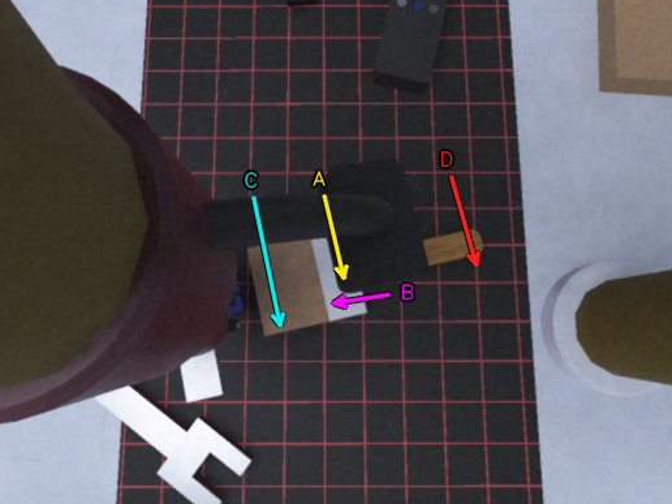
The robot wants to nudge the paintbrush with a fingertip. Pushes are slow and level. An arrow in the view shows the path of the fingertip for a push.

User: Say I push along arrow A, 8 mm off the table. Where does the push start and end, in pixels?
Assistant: From (324, 196) to (343, 277)

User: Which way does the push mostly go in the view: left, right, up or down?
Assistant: down

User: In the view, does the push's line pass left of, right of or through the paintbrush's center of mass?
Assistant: Through it

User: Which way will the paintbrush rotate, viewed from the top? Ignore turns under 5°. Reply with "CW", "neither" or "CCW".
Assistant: neither
